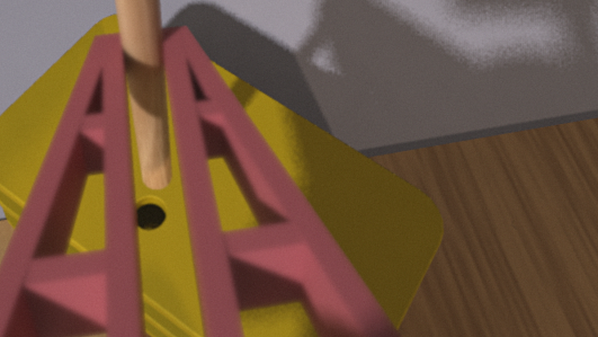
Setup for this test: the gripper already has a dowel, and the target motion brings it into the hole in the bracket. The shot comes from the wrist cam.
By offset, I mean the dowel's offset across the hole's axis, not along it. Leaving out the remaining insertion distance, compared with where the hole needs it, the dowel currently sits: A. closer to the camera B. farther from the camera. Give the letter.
B
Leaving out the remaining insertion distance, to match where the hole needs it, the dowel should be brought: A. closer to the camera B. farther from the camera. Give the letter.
A
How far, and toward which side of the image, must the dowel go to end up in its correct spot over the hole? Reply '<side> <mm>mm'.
left 2.0mm
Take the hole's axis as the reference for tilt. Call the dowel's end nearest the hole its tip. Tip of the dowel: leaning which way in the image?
Right
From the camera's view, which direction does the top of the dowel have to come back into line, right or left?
Right
